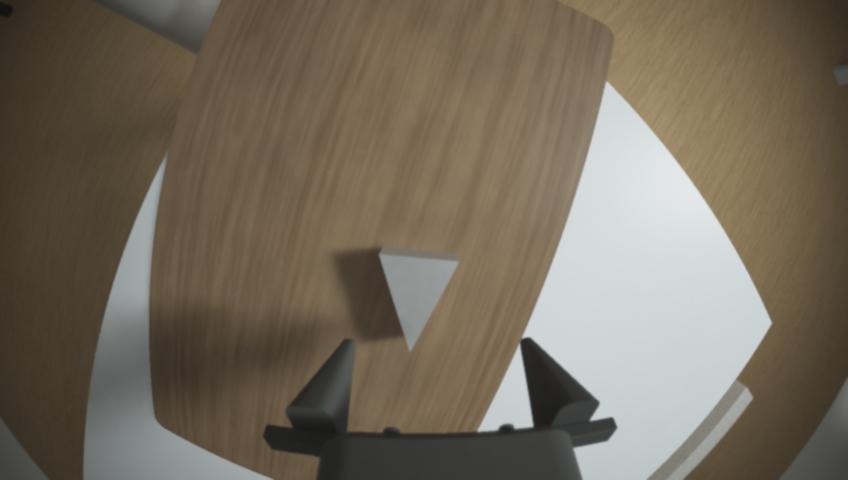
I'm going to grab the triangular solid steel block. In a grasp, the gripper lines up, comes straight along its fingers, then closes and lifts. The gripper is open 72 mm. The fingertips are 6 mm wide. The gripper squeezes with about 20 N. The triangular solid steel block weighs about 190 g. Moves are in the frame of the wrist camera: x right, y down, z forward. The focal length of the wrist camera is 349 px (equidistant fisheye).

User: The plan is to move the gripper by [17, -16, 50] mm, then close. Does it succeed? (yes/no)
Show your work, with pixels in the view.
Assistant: Open fingertips: [400, 290] and [525, 289]
Their height above the table: 11 mm
Way in: a finger hits the triangular solid steel block at [395, 307].
Answer: no

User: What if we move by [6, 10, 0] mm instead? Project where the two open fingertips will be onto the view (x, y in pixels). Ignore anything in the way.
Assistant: [368, 364] and [531, 361]

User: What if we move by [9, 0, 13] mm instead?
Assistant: [380, 336] and [532, 333]

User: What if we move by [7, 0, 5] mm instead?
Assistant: [372, 340] and [531, 338]

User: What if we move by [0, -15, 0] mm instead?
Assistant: [354, 308] and [521, 308]

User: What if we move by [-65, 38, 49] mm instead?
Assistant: [271, 372] and [385, 380]

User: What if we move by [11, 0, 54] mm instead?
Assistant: [391, 316] and [513, 315]

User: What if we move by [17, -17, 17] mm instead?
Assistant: [397, 299] and [545, 297]
